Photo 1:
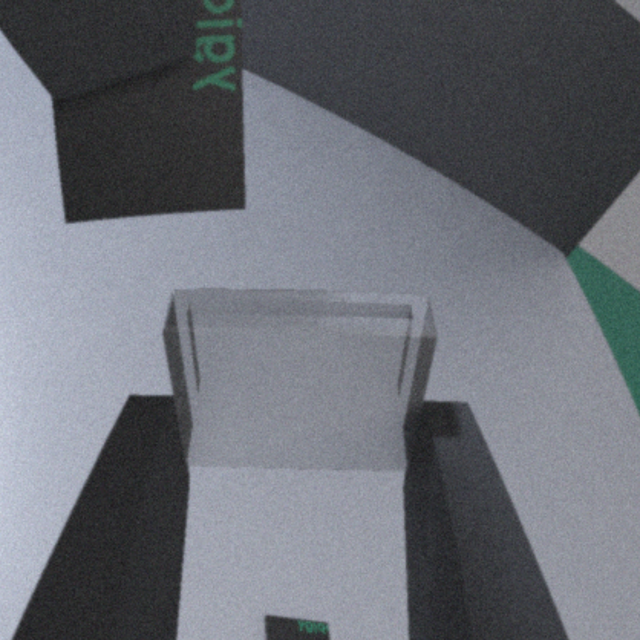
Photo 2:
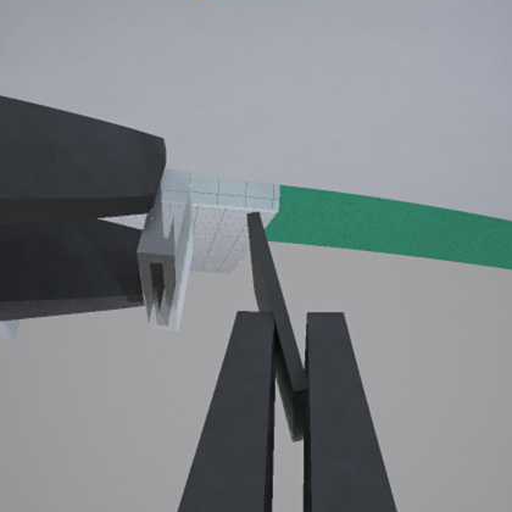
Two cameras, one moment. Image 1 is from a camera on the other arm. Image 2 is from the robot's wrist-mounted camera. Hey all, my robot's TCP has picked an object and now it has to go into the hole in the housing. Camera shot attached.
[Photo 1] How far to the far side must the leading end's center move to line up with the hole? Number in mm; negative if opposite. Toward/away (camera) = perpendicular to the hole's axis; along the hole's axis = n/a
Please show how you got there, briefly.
Photo 1: leading end at [155, 213], hole at [300, 308]
Photo 2: leading end at [256, 255], hole at [159, 297]
Let g be the gap along the axis, d the offset away from photo 1's camera, and s the offset to the right in photo 1
s ≈ -16.4 mm
In photo 1 it looks 12.5 mm out along the axis: 0.78 g + 0.62 d + 0.09 s = 12.5
In photo 2 it looks 15.5 mm across the axis (right is positive): 0.95 d + 0.31 s = 15.5
Solving: g = 0.7 mm, d = 21.7 mm
So: -21.7
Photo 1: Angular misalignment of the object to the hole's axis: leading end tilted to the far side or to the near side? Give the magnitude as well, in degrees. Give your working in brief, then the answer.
If it were straight, the object would be seen about 60° from end-on
It's seen about 76° from end-on
Its back end leans 76 - 60 = 16° to the far side, so its leading end points to the near side
So: Near side, 16 deg
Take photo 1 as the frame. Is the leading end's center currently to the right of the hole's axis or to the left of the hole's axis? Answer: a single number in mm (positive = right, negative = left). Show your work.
Leading end at [155, 213], hole at [300, 308]
Gap along the axis ≈ 0.8 mm
Pushed straight in, it lands at [155, 219]
Its miss has a component of 136.4 px left
Scale that way ≈ 8.34 px/mm
Offset = 136.4 / 8.34 = 16.4 mm
So: -16.4
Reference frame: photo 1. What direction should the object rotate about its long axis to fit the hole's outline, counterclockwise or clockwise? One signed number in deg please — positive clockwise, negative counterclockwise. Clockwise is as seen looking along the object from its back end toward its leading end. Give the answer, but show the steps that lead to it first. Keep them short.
Across its leading end, its midline runs from [66, 222] to [245, 207]
Matched to the hole, that would run from [70, 219] to [245, 211]
So it's rolled about 9° counterclockwise
So: +9
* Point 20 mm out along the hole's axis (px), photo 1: [303, 138]
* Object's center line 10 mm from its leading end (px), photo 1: [149, 140]
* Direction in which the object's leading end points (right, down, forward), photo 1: [0.00, 0.83, 0.56]
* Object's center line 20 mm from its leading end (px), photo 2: [281, 351]
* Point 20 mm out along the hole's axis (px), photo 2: [143, 382]
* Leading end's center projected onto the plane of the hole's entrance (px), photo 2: [256, 251]
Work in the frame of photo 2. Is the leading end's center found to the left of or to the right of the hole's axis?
Right
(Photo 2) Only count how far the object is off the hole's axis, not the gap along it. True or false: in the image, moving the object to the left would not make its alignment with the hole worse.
True
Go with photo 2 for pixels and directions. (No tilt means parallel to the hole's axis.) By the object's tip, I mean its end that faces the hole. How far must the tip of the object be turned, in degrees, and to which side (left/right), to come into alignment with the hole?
16 degrees, right
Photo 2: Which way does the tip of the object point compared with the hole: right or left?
Left
